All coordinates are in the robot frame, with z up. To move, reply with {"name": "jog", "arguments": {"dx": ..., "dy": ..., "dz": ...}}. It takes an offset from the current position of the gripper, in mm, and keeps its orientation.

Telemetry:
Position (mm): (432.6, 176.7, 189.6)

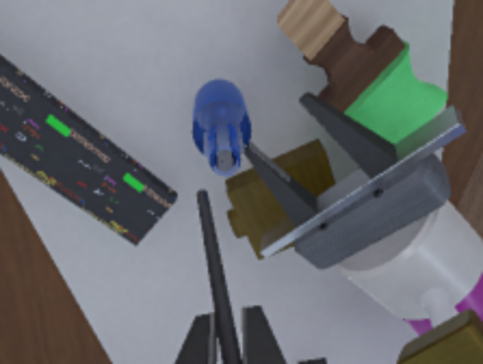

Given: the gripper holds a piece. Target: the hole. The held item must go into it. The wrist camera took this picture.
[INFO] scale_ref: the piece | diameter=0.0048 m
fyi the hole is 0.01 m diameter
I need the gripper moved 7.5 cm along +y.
{"name": "jog", "arguments": {"dx": 0.0, "dy": 75.0, "dz": 0.0}}
